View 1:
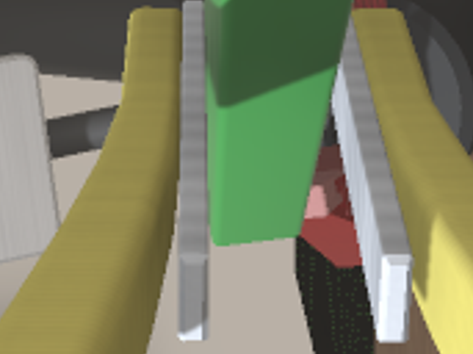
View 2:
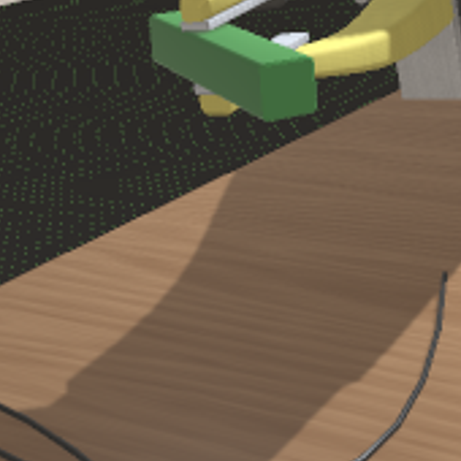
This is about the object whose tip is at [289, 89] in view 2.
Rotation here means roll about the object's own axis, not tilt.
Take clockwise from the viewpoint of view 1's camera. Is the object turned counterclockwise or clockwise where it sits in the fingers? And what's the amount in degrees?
counterclockwise, 7°

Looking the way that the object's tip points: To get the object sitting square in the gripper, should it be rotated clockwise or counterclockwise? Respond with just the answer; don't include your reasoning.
clockwise

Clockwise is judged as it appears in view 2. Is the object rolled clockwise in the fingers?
yes
